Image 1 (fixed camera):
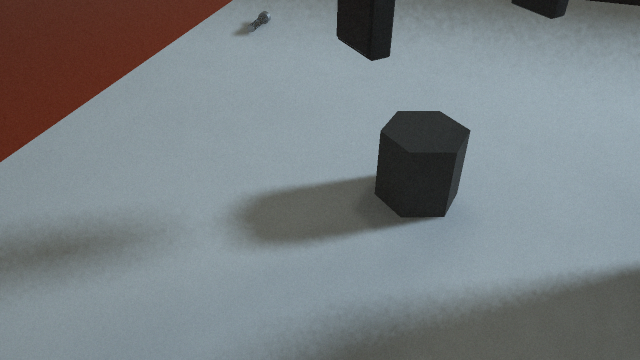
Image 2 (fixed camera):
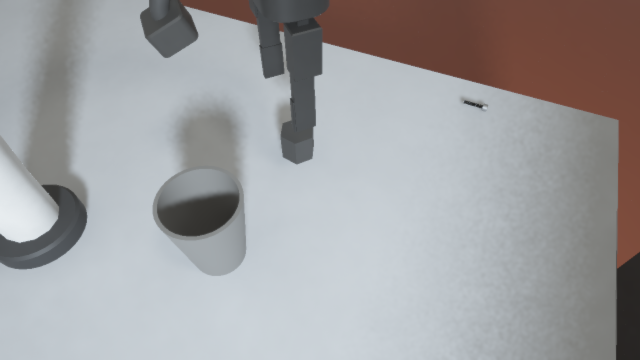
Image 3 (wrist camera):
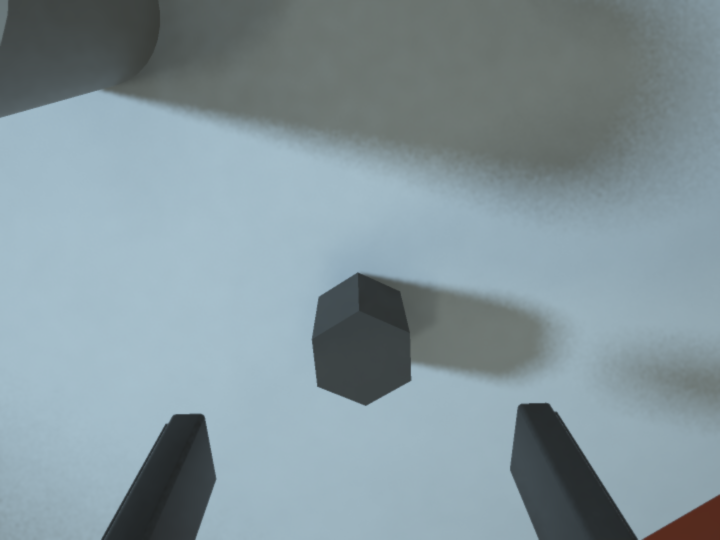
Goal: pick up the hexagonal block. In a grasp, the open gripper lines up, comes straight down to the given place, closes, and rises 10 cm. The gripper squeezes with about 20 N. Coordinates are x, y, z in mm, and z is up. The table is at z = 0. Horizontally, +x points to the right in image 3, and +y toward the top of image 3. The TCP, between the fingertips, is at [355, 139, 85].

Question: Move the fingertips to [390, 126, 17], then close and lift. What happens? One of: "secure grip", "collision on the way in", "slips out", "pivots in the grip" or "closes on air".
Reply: collision on the way in
